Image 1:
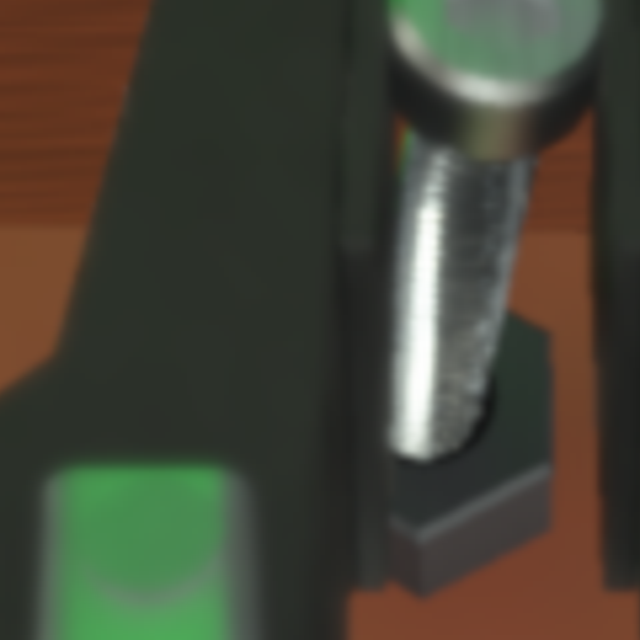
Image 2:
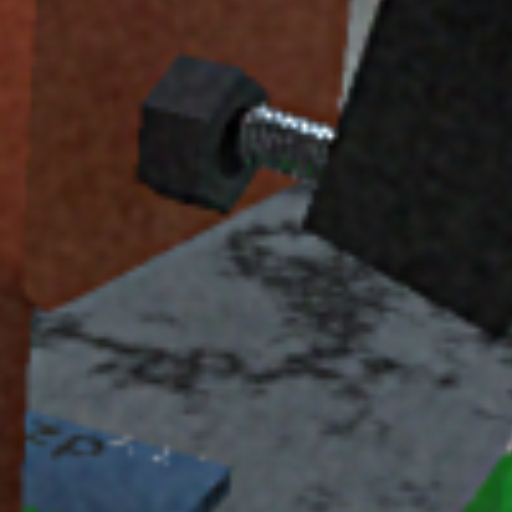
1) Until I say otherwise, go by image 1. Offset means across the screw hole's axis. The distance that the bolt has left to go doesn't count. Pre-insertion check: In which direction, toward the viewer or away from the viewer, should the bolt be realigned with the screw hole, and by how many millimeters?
Away from the viewer, 1 mm
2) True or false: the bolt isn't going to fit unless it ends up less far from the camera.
False
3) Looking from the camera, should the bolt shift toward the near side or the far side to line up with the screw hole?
Far side
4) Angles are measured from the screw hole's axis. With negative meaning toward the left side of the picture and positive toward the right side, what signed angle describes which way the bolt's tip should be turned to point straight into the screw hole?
+7°
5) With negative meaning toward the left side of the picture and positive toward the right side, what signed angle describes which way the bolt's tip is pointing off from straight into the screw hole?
-7°
